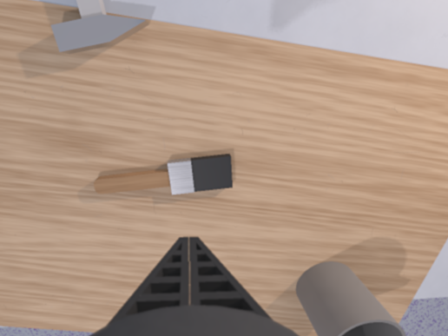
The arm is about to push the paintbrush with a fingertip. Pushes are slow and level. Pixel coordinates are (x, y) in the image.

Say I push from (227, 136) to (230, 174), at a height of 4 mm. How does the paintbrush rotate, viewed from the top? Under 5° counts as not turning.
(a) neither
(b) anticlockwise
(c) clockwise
c
